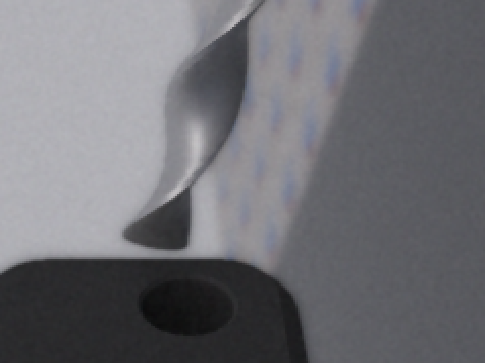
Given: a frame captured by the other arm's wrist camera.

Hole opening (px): (187, 303)
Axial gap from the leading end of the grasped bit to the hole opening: 0.0014 m

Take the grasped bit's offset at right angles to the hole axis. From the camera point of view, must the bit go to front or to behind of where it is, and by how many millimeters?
To front, 7.8 mm

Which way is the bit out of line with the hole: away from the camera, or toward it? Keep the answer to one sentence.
It is out of line away from the camera.
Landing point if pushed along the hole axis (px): (154, 252)
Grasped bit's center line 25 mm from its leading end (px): (234, 9)

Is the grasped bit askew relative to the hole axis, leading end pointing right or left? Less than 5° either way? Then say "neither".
Left

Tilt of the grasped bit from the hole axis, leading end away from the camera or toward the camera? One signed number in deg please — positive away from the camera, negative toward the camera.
1.2

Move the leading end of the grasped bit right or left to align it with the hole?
Right

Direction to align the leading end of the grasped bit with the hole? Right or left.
Right
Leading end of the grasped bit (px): (155, 240)
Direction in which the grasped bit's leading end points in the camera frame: [-0.26, 0.84, 0.48]
